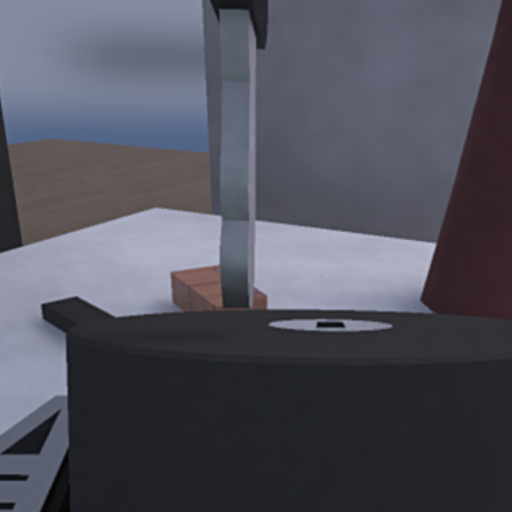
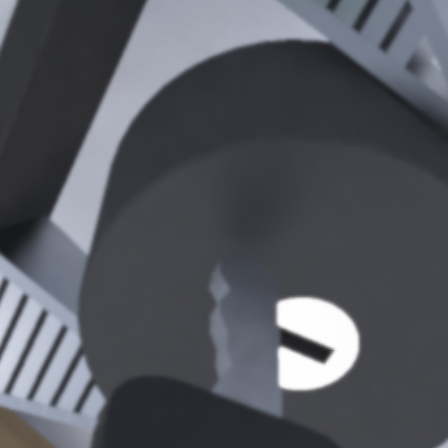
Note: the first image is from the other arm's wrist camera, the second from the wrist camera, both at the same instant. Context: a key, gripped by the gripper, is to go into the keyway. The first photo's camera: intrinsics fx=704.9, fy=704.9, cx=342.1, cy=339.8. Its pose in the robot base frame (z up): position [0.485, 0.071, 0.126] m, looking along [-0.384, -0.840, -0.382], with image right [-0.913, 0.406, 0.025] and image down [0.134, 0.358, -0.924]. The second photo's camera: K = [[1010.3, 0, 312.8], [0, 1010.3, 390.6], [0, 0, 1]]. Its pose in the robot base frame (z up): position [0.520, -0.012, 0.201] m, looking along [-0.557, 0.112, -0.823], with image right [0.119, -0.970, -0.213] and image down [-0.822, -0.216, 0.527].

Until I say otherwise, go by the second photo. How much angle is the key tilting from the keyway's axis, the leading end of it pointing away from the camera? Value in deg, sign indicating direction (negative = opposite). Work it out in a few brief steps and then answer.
If it were straight, the key would be seen about 33° from end-on
It's seen about 34° from end-on
Its rear end leans 34 - 33 = 1° away from the camera, so its leading end points toward the camera
Final answer: -1
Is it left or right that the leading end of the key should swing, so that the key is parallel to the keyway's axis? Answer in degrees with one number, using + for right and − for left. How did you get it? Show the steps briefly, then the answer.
Leading end at (241,263)
20 mm back along its center line: (239,379)
If it were straight, that would be at (237,378)
The difference has a component of 2.5 px right
At about 10.49 px/mm, that's 2.5 / 10.49 = 0.2 mm
Its rear end leans asin(0.2 / 20) = 1° that way, so its leading end points left
Final answer: 1
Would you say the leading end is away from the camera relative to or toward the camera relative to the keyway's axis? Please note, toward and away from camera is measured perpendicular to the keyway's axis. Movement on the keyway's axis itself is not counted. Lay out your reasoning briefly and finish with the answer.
The second photo: leading end at (241,263), keyway at (301,345)
The first photo: leading end at (237,307), keyway at (330,325)
Let g be the gap along the axis, d the offset away from the second photo's camera, and s the offset to the right in the second photo
s ≈ -6.9 mm
In the second photo it looks -9.3 mm out along the axis: 0.61 g + 0.79 d + 0.04 s = -9.3
In the first photo it looks 1.5 mm out along the axis: 1.0 g + 0.04 d + 0.08 s = 1.5
Solving: g = 2.6 mm, d = -13.4 mm
Final answer: toward
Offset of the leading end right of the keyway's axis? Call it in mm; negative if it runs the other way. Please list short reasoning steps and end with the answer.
Leading end at (241,263), keyway at (301,345)
Gap along the axis ≈ 2.6 mm
Pushed straight in, it lands at (242,250)
Its miss has a component of 58.8 px left
Scale that way ≈ 8.55 px/mm
Offset = 58.8 / 8.55 = 6.9 mm
Final answer: -6.9
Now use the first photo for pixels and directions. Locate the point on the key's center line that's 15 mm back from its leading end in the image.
(238,142)
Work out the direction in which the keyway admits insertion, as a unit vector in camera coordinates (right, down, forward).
[-0.02, 0.99, 0.11]
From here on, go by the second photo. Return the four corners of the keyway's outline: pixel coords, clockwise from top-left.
(277,323), (337,348), (325,366), (265,341)
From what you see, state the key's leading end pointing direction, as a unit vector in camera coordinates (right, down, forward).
[-0.04, -0.65, 0.76]
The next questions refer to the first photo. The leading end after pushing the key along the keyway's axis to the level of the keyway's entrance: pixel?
(237,335)
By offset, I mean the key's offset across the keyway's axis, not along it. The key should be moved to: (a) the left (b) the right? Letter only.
b
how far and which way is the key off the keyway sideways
9.3 mm left
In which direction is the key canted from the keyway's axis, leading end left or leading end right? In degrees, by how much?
0 deg
